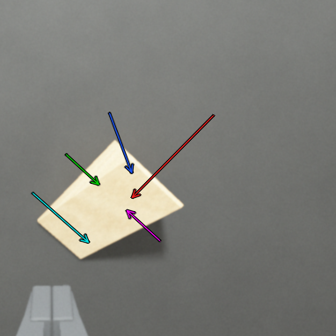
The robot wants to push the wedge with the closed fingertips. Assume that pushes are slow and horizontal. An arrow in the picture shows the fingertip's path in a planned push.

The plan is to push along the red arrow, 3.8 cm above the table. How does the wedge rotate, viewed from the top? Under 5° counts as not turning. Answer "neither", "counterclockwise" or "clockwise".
neither
